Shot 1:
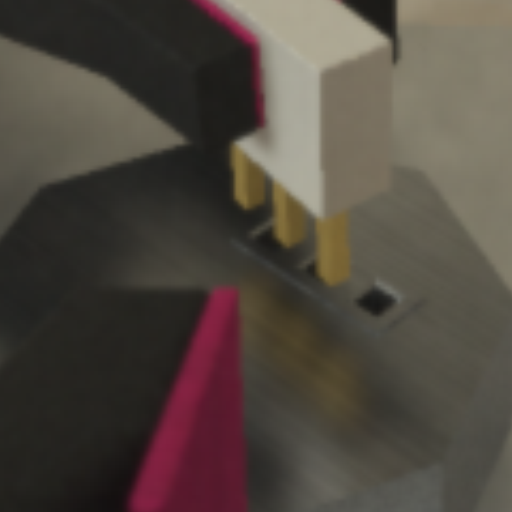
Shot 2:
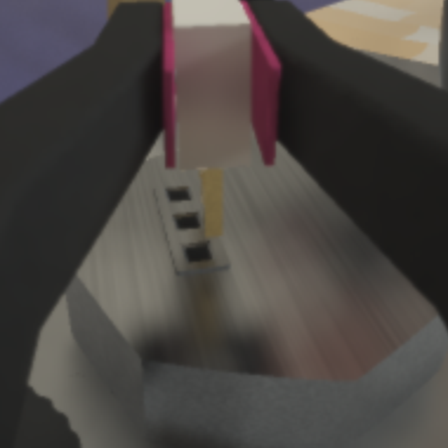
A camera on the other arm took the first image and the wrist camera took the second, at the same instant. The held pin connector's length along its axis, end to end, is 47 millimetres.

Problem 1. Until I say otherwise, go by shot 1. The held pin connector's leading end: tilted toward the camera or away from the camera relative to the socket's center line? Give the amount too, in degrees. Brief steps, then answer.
If it were straight, the held pin connector would be seen about 49° from end-on
It's seen about 49° from end-on
Its rear end leans 49 - 49 = 0°
Answer: 0°

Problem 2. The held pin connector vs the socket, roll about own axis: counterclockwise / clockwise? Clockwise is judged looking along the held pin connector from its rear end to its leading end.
clockwise

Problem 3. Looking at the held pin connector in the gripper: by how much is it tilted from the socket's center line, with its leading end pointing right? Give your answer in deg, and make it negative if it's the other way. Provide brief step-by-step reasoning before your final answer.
Leading end at (290, 237)
30 mm back along its center line: (285, 91)
If it were straight, that would be at (278, 92)
The difference has a component of 7.0 px right
At about 6.46 px/mm, that's 7.0 / 6.46 = 1.1 mm
Its rear end leans asin(1.1 / 30) = 2° that way, so its leading end points left
Answer: -2

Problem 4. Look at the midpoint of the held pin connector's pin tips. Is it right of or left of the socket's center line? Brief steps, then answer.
Leading end at (290, 237), socket at (324, 264)
Gap along the axis ≈ 7.3 mm
Pushed straight in, it lands at (293, 270)
Its miss has a component of 31.4 px left
Scale that way ≈ 5.96 px/mm
Offset = 31.4 / 5.96 = 5.3 mm
Answer: left
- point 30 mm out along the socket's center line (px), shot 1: (314, 124)
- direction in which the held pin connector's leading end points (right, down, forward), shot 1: [-0.01, 0.77, 0.64]
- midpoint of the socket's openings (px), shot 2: (188, 220)
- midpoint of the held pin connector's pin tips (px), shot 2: (209, 200)
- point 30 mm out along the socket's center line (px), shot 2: (188, 107)
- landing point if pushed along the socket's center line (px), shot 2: (209, 225)

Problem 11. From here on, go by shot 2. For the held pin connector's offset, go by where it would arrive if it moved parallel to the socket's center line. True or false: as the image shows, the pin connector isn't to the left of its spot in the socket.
True

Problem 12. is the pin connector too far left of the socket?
no

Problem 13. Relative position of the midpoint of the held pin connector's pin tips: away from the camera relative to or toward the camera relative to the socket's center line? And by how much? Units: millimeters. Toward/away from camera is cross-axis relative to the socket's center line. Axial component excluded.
toward, 2.0 mm

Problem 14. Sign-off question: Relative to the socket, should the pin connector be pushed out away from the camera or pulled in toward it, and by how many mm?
Out away from the camera, 2.0 mm
